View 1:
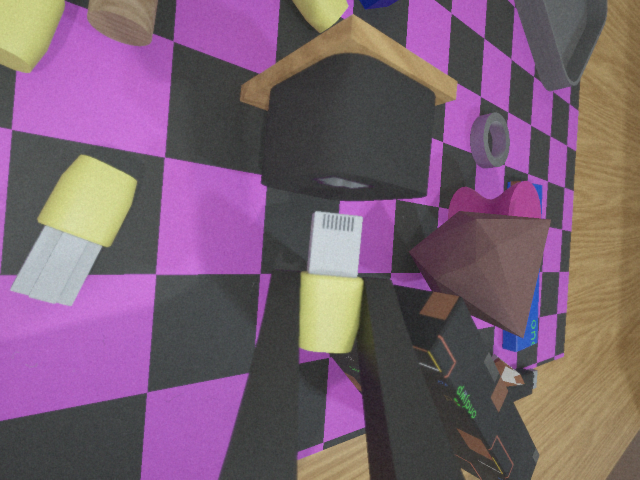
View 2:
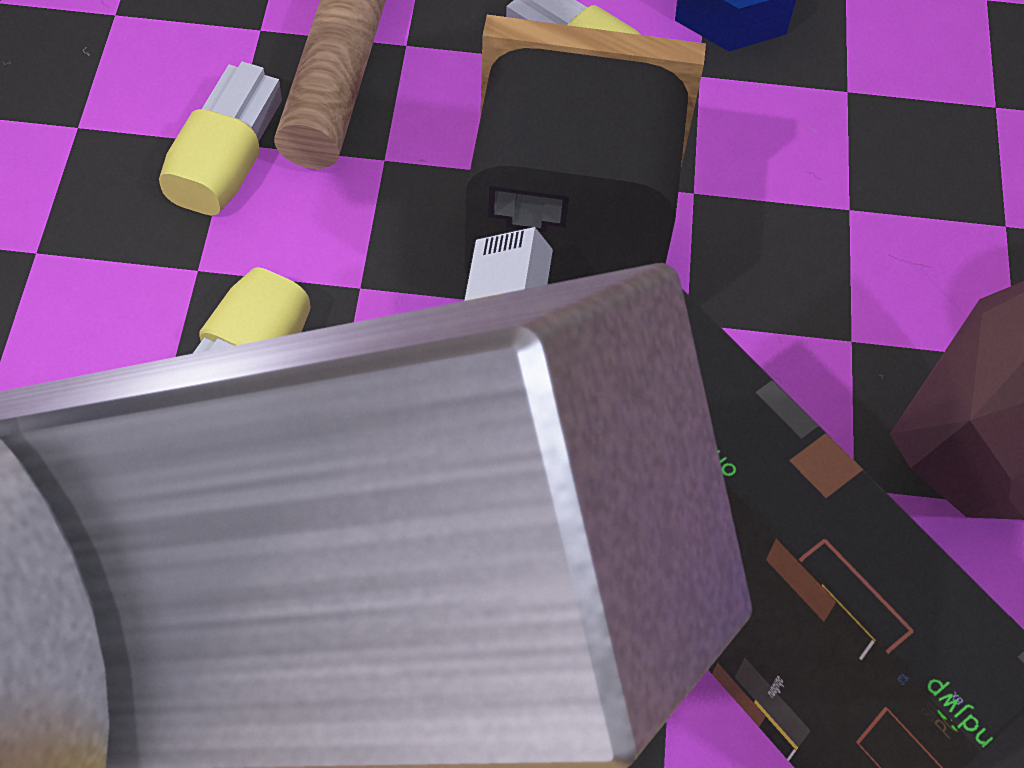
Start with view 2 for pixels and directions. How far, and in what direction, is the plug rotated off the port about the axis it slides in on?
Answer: 31.0 degrees counterclockwise
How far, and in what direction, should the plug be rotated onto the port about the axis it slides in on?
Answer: 31.0 degrees clockwise
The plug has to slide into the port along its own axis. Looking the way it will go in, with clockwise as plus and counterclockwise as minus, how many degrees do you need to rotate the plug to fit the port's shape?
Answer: +31.0°
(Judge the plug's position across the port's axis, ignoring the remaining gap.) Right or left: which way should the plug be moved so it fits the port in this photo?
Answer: right
